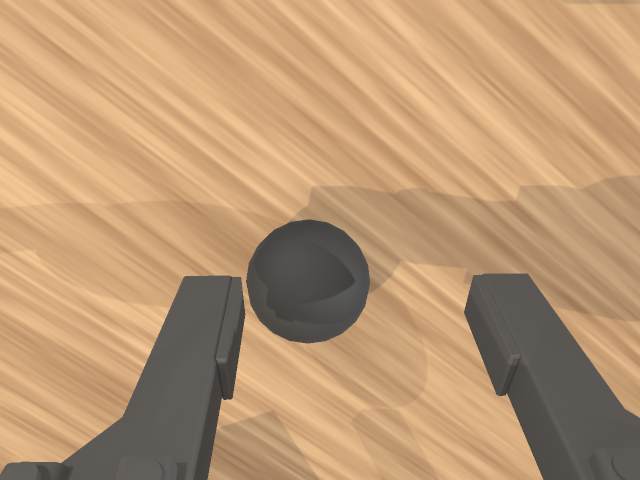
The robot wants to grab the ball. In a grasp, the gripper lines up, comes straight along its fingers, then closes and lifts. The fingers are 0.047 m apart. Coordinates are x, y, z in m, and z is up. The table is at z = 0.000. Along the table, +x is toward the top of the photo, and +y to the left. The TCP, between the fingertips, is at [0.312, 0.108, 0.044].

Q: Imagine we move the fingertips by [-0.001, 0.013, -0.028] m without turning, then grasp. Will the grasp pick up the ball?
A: Yes.
